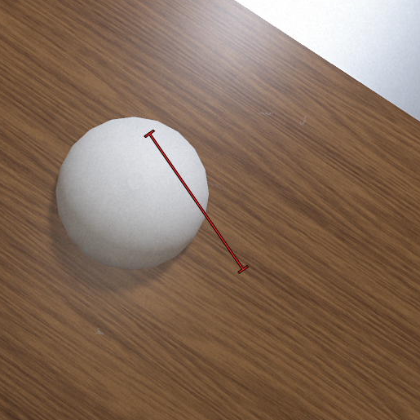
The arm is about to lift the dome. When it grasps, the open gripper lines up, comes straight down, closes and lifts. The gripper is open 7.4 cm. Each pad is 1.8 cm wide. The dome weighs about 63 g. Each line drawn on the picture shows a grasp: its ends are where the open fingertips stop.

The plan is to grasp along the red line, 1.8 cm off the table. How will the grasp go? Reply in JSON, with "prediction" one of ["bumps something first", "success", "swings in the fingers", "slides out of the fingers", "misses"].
{"prediction": "bumps something first"}
